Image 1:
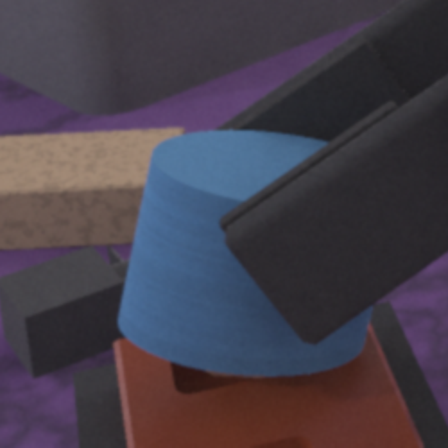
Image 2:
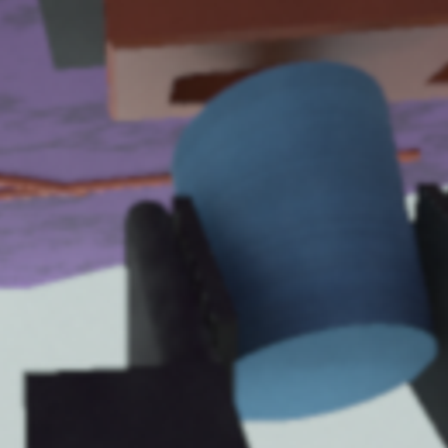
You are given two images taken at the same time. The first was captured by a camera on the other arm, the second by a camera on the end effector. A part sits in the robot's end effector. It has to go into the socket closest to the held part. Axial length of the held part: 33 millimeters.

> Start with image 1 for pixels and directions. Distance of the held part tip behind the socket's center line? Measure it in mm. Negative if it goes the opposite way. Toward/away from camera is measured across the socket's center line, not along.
-4.0

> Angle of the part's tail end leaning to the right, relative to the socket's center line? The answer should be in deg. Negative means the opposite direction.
17

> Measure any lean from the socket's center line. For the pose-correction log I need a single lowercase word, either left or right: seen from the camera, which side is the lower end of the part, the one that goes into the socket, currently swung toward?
left

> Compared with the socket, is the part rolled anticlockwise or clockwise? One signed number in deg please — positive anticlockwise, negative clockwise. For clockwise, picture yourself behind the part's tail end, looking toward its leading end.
-4

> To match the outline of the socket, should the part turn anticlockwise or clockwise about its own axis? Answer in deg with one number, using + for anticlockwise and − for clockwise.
4

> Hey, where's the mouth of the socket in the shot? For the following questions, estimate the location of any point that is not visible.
[232, 359]

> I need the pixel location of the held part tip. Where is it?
[235, 365]

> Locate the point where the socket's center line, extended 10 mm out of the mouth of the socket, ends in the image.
[225, 300]

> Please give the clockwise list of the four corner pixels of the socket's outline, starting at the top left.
[167, 350], [283, 323], [298, 368], [176, 397]

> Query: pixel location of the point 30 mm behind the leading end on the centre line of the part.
[275, 184]

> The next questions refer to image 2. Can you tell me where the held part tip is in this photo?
[267, 96]

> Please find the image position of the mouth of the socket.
[229, 87]

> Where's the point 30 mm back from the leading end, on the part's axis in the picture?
[311, 356]

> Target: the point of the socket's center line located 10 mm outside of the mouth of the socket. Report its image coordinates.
[235, 177]

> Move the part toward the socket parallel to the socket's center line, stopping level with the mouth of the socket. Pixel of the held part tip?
[266, 84]

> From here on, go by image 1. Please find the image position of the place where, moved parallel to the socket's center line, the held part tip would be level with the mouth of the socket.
[236, 373]
